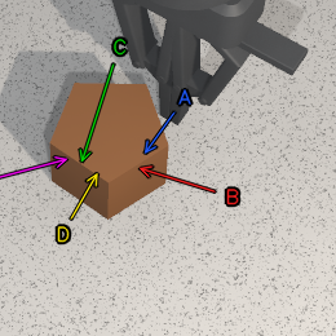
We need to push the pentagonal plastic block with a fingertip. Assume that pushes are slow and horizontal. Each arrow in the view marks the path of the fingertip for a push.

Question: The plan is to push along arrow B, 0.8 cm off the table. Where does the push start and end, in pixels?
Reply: From (214, 191) to (140, 168)

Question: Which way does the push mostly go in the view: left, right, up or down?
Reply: left

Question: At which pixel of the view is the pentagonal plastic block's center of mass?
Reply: (109, 146)

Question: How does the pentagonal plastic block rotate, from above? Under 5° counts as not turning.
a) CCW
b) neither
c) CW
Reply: b
